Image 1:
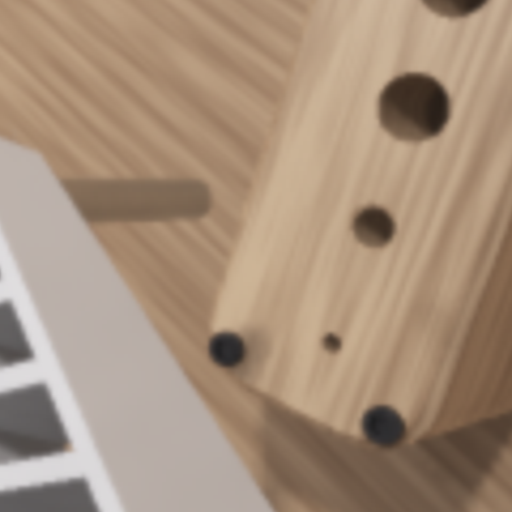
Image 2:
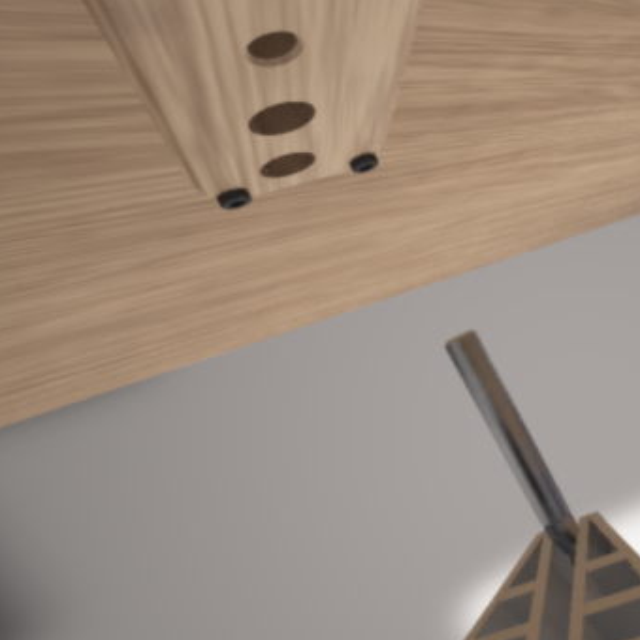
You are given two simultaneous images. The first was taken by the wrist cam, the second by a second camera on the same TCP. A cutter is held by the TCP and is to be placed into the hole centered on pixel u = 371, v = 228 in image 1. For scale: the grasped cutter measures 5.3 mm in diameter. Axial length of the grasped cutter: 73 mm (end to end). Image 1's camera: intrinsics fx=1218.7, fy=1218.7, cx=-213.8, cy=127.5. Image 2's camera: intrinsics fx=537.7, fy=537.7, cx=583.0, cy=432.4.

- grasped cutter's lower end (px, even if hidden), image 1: (195, 198)
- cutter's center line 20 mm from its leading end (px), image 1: (97, 200)
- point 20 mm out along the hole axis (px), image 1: (307, 230)
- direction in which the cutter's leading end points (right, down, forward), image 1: [0.78, 0.03, 0.62]
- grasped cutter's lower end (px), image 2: (458, 335)
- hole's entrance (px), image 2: (275, 49)
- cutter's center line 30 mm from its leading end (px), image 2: (548, 504)
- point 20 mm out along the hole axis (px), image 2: (355, 211)
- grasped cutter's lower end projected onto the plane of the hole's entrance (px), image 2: (324, 51)
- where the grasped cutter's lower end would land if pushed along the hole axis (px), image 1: (336, 198)
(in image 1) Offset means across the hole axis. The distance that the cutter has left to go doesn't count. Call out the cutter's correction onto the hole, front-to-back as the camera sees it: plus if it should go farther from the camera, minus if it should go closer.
-5 mm
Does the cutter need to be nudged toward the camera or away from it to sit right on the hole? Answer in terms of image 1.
Toward it
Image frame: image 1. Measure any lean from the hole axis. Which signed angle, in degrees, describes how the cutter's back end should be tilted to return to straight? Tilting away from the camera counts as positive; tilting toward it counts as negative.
-3°
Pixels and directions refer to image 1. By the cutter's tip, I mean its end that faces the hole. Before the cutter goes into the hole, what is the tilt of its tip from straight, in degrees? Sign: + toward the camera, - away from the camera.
+3°
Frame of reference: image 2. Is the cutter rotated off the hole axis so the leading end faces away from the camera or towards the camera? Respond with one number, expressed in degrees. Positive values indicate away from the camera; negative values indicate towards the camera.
1
